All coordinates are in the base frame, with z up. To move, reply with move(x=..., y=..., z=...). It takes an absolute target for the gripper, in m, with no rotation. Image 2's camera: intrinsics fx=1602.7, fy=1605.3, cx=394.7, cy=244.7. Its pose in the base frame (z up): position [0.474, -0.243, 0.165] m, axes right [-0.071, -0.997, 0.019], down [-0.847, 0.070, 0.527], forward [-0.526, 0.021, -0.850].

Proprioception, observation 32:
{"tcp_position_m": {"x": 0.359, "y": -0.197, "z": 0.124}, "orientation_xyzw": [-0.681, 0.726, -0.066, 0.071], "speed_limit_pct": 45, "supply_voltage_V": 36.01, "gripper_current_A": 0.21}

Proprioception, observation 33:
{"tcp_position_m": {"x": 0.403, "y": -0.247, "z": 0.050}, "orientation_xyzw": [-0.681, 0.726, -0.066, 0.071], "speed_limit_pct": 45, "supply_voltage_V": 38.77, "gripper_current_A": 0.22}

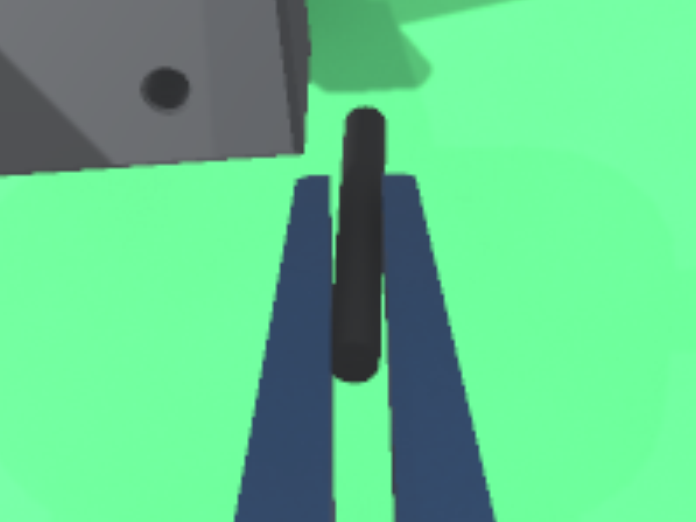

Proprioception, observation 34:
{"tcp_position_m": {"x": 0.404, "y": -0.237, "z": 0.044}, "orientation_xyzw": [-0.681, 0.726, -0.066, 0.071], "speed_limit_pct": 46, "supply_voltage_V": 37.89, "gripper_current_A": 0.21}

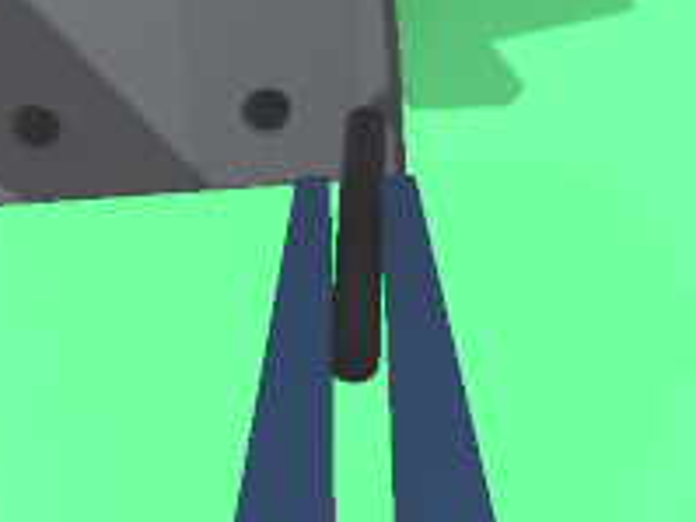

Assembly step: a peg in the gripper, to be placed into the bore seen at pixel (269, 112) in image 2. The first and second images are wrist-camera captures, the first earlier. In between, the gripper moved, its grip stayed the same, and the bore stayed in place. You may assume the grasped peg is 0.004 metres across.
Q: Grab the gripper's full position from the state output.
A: {"x": 0.404, "y": -0.237, "z": 0.044}
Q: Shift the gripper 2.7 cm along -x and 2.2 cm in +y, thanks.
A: move(x=0.377, y=-0.215, z=0.044)
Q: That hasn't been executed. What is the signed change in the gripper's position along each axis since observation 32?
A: {"x": 0.045, "y": -0.040, "z": -0.080}
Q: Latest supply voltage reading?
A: 37.89 V
